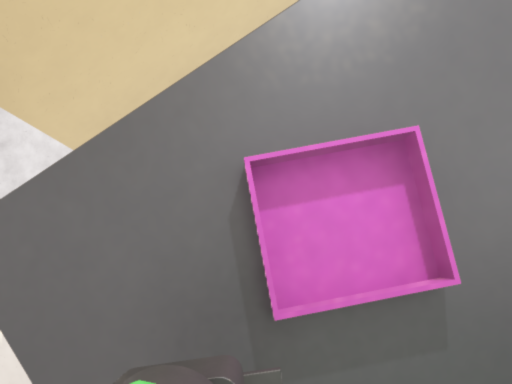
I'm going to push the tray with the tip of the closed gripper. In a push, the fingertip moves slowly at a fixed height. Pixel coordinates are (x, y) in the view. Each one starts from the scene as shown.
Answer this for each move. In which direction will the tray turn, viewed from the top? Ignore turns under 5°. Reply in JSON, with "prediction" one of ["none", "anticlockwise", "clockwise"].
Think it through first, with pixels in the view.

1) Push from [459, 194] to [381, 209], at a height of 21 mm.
Center of mass: [344, 221]
Looking along the push, its line passes 3 mm right of the center of mass.
That leaves almost no lever to turn it.
Answer: {"prediction": "none"}

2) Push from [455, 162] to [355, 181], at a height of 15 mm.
Center of mass: [344, 221]
Looking along the push, its line passes 31 mm right of the center of mass.
Pushing on the right turns it counterclockwise.
Answer: {"prediction": "anticlockwise"}

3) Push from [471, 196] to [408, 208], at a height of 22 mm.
Center of mass: [344, 221]
The line of the push goes through the center of mass.
That leaves almost no lever to turn it.
Answer: {"prediction": "none"}
